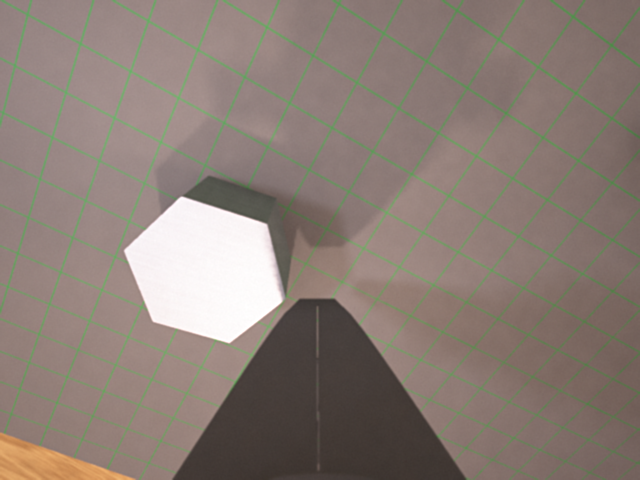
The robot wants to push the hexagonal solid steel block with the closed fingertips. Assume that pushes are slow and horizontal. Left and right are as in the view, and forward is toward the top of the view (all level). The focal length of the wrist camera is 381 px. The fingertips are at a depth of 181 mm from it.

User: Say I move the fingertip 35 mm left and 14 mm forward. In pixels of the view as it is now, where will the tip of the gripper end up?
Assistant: [241, 278]

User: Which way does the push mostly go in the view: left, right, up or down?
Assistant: left

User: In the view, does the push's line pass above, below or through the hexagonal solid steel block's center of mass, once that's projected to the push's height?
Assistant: Through it

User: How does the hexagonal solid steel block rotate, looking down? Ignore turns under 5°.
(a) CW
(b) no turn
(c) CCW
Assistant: b

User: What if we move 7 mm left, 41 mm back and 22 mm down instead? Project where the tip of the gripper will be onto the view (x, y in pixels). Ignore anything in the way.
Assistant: [305, 347]
